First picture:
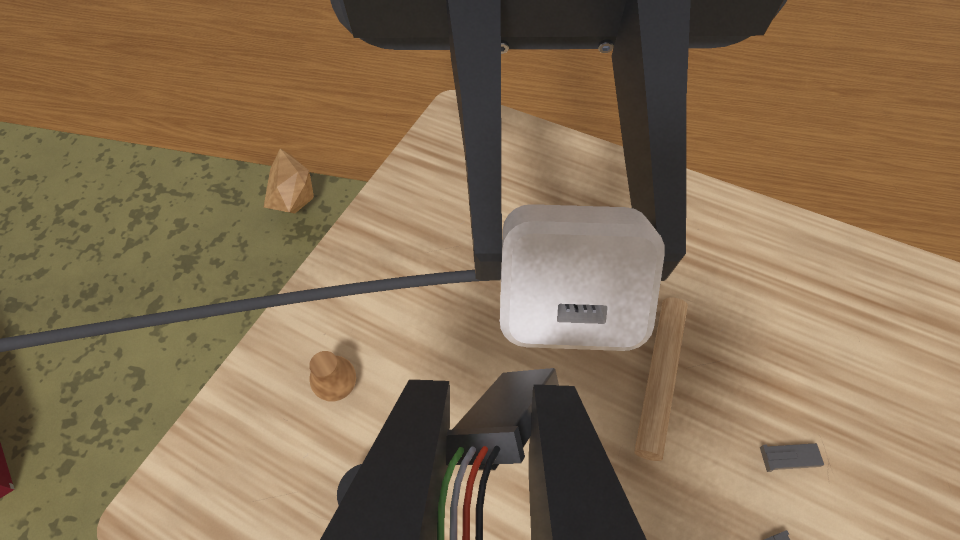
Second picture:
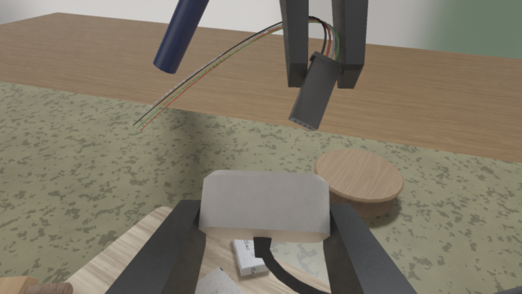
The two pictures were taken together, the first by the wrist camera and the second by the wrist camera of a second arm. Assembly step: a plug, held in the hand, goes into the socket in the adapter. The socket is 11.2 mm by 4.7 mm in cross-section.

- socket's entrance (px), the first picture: x=582, y=313
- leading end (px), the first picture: x=530, y=380
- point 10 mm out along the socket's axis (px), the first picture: x=587, y=334
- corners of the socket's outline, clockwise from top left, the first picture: x=558, y=303, x=607, y=305, x=605, y=324, x=556, y=322
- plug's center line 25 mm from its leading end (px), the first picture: x=484, y=441
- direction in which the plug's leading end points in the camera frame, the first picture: [0.37, -0.21, 0.91]
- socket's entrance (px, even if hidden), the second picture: x=264, y=188
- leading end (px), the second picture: x=302, y=124
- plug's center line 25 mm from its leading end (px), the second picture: x=325, y=65
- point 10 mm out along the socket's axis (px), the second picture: x=266, y=159
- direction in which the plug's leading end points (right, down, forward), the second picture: [-0.37, 0.91, -0.20]
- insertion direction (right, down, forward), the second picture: [-0.05, 0.93, -0.36]
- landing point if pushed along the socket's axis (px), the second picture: x=302, y=191
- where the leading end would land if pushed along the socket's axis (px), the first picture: x=526, y=322

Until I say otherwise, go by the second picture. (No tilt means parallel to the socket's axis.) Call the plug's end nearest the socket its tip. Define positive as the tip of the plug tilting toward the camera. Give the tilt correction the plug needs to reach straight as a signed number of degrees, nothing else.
7

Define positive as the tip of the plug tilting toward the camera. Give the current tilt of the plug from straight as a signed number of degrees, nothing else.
-7

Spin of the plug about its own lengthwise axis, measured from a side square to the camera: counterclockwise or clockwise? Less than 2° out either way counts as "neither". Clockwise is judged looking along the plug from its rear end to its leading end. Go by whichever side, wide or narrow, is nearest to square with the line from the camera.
counterclockwise

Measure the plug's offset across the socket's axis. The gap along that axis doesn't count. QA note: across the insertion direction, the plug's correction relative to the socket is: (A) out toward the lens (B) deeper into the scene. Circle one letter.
A

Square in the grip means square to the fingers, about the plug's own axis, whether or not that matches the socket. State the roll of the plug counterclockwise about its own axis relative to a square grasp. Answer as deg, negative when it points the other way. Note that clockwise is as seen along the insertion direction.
+16

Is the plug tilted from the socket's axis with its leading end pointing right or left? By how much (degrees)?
left, 20°

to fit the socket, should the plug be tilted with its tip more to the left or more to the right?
right

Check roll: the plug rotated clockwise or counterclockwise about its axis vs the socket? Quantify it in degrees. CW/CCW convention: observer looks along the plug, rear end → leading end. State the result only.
counterclockwise, 17°

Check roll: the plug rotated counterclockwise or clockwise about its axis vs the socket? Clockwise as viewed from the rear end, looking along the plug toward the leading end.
counterclockwise

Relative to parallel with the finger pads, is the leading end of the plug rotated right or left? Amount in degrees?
left, 19°
